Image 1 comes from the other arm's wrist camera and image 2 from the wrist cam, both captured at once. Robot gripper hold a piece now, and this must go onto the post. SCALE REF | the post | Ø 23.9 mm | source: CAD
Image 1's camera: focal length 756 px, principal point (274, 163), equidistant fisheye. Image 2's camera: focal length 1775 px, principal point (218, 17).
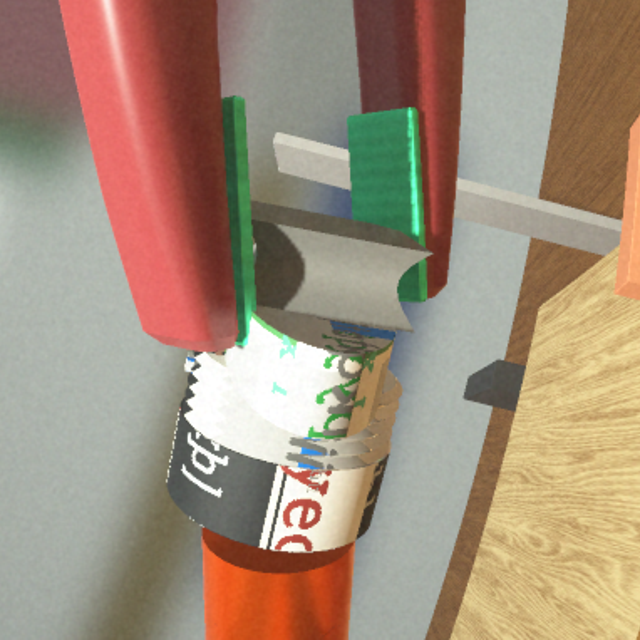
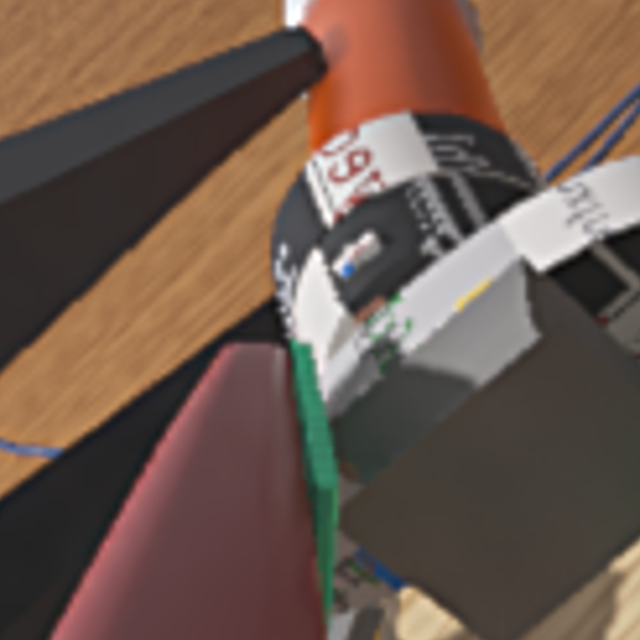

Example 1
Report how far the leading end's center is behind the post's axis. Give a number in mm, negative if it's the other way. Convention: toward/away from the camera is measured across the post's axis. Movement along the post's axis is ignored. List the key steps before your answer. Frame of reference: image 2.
Image 2: leading end at (411, 238), post at (422, 215)
Image 1: leading end at (269, 498), post at (278, 530)
Let g be the gap along the axis, d the offset away from image 2's camera, and s the offset to the right in image 2
s ≈ -1.7 mm
In image 2 it looks 2.2 mm out along the axis: 0.43 g + 0.9 d + 0.01 s = 2.2
In image 1 it looks 5.0 mm out along the axis: 0.85 g - 0.27 d + 0.46 s = 5.0
Solving: g = 6.6 mm, d = -0.7 mm
So: -0.7
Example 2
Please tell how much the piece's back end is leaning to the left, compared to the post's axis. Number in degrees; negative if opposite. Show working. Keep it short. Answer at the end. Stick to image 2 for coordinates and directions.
Leading end at (411, 238)
30 mm back along its center line: (487, 405)
If it were straight, that would be at (439, 379)
The difference has a component of 42.6 px to the right
At about 10.79 px/mm, that's 42.6 / 10.79 = 3.9 mm
Its back end leans asin(3.9 / 30) = 7° that way, so its leading end points to the left
So: -7
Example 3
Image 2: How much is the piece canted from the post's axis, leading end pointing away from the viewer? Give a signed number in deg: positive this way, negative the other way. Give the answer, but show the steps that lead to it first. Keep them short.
If it were straight, the piece would be seen about 26° from end-on
It's seen about 34° from end-on
Its back end leans 34 - 26 = 8° away from the viewer, so its leading end points toward the viewer
So: -8
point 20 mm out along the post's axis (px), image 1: (281, 416)
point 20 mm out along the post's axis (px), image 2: (440, 298)
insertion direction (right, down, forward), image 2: [0.02, -0.32, 0.95]
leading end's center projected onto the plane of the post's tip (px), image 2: (406, 212)
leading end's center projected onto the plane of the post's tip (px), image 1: (269, 534)
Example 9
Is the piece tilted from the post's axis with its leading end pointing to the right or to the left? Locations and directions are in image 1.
left
